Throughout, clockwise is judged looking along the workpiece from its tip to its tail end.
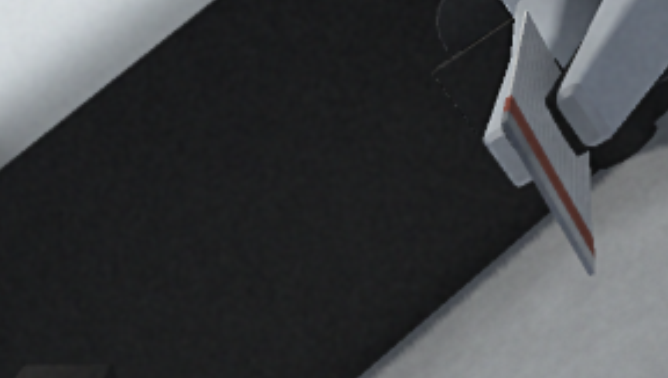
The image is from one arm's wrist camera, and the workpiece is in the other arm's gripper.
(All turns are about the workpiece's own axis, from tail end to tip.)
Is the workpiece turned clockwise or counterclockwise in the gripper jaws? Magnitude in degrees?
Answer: clockwise, 8°
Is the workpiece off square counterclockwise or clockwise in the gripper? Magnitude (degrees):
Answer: clockwise, 8°
